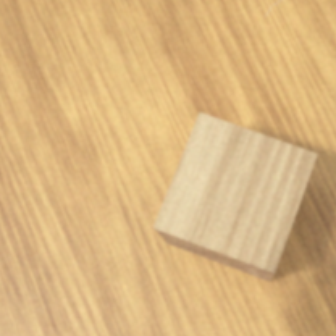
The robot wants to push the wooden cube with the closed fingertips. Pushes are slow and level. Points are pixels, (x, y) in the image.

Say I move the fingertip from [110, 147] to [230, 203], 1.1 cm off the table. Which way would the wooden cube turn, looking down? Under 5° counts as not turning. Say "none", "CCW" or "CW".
none
